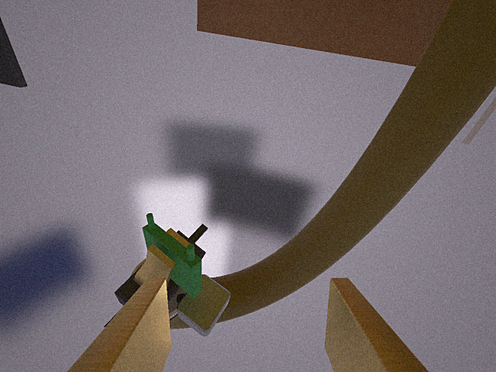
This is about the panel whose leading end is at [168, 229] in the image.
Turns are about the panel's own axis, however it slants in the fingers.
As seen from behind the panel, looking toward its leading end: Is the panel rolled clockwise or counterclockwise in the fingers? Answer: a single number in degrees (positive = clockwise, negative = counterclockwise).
-6.0
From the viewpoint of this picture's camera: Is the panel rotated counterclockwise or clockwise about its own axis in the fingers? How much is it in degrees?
Clockwise, 6.0 degrees
